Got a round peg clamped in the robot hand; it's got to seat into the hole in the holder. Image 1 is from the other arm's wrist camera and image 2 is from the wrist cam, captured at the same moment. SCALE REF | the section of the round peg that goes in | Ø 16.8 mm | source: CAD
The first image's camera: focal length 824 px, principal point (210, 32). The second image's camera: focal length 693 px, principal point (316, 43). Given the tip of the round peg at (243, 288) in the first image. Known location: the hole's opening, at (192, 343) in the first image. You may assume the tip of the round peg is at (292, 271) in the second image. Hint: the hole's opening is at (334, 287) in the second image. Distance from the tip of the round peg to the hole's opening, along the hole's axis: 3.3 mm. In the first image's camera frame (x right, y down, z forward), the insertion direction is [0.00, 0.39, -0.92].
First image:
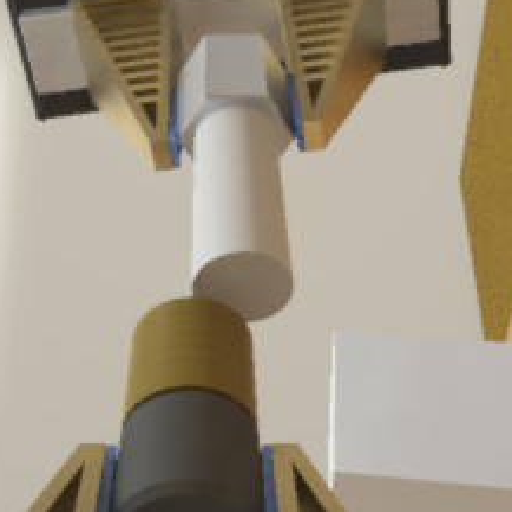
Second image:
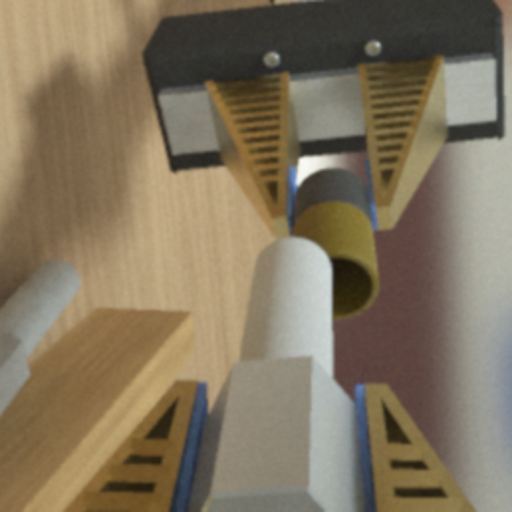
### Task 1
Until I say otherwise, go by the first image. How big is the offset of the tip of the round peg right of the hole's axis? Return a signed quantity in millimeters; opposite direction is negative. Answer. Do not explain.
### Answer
8.5

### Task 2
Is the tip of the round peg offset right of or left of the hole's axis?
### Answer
Right

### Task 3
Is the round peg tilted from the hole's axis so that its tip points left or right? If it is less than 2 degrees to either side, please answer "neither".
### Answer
neither

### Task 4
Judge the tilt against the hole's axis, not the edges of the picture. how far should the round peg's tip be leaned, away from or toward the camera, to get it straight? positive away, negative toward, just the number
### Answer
-8°

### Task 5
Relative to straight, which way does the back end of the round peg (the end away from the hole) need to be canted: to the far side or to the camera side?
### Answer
Far side

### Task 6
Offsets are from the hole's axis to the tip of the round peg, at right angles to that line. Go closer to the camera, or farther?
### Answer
Farther.
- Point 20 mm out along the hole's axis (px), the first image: (194, 264)
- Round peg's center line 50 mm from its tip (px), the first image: (234, 108)
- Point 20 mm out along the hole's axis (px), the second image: (337, 359)
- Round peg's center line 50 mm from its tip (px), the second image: (277, 469)
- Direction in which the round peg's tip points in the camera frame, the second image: [0.01, -0.27, 0.96]
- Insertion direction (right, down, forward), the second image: [0.00, -0.40, 0.92]
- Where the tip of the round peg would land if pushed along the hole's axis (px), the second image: (293, 261)
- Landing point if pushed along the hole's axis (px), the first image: (243, 302)
